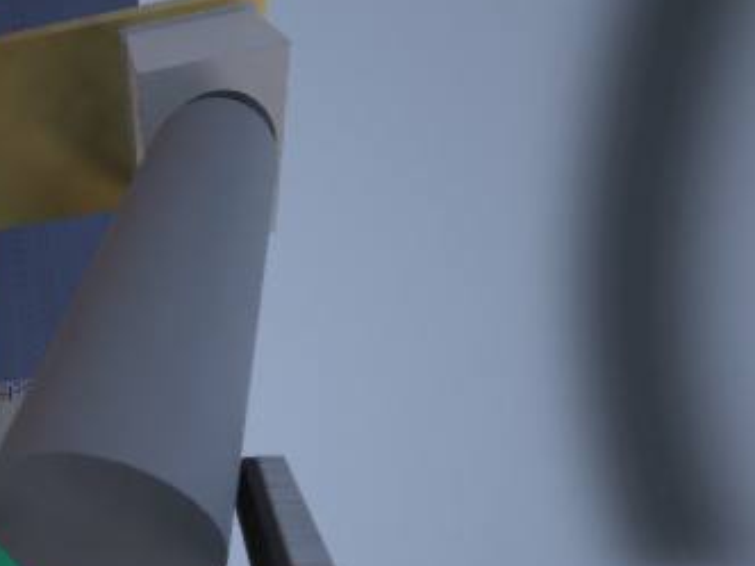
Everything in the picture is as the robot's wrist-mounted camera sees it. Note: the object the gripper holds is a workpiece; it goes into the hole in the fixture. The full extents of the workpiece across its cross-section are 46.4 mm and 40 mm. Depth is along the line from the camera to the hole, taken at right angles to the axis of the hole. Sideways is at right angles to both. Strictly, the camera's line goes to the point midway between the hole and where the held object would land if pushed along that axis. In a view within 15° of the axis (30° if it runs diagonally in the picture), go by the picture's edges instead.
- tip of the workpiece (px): (209, 170)
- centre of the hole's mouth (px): (213, 160)
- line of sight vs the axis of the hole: 22°
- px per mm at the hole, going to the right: 3.4
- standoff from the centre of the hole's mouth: 11.9 mm
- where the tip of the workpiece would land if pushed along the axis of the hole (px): (203, 156)
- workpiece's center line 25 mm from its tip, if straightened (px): (224, 203)
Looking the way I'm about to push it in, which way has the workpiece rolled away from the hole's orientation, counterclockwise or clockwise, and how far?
Clockwise, 10°.
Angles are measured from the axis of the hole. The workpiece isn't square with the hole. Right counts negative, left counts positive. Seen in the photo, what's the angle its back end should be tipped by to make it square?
-15°
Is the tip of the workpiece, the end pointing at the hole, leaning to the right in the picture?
Yes
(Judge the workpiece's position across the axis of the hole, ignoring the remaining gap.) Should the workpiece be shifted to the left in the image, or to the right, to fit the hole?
It should be shifted to the right.
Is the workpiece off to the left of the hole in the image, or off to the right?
It's off to the left.
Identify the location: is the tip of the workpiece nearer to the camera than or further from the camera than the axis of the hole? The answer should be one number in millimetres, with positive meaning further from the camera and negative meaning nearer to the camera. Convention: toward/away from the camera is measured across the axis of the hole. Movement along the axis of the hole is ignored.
-2.9
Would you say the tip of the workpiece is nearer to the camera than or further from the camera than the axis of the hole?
nearer
